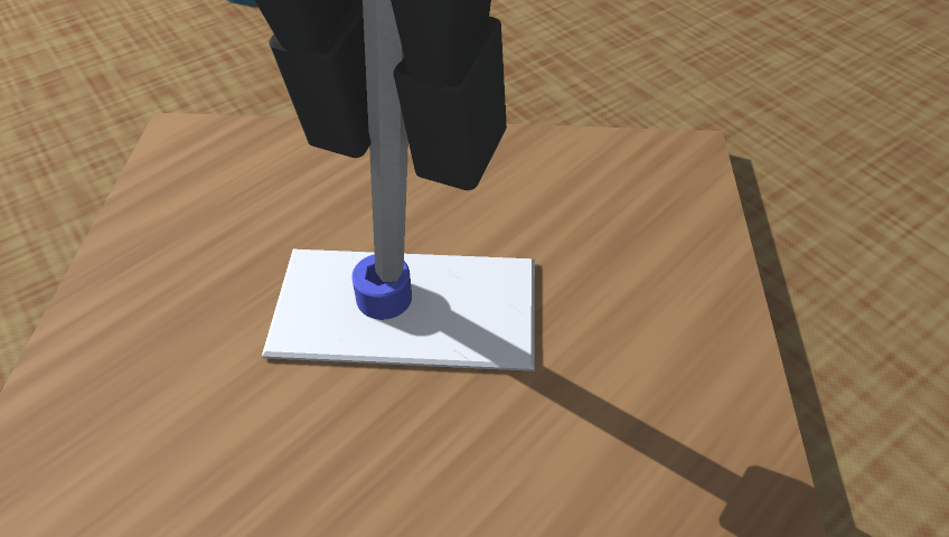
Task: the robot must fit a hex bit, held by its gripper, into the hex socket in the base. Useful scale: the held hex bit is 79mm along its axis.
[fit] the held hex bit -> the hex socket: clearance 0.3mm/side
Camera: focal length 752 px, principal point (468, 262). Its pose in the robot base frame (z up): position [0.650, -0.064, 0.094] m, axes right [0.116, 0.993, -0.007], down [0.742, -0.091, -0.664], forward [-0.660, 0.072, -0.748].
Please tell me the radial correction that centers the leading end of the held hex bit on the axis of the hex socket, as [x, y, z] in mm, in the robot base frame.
[-0.4, -1.8, 0.0]
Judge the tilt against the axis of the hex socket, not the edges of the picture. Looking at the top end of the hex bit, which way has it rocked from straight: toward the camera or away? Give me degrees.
Toward the camera, 18°
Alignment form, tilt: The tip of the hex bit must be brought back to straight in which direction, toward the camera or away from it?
The tip must be brought back 18° toward the camera.
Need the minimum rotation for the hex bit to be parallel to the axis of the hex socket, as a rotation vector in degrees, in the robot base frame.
[4, -18, 0]
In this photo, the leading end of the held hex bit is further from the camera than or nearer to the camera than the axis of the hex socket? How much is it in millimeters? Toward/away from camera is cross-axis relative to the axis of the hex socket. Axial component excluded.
Nearer, 1 mm
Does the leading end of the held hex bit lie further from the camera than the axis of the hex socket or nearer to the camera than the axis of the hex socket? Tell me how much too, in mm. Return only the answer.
Nearer, 1 mm
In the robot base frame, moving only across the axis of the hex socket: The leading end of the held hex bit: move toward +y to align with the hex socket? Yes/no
No
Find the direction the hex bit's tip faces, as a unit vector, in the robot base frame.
[-0.30, -0.07, -0.95]
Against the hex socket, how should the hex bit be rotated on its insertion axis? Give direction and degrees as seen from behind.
Anticlockwise 20°
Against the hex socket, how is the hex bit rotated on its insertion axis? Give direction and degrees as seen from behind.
Clockwise 20°
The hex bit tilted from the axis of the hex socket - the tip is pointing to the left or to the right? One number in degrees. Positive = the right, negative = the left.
-3
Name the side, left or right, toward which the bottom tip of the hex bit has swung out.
left
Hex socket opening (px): (380, 273)
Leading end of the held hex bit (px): (389, 271)
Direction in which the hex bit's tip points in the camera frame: [-0.09, 0.41, 0.91]
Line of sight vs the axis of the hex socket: 41°
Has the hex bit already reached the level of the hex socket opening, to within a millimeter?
Yes
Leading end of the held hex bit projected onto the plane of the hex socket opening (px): (389, 274)
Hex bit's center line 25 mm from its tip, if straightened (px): (376, 174)
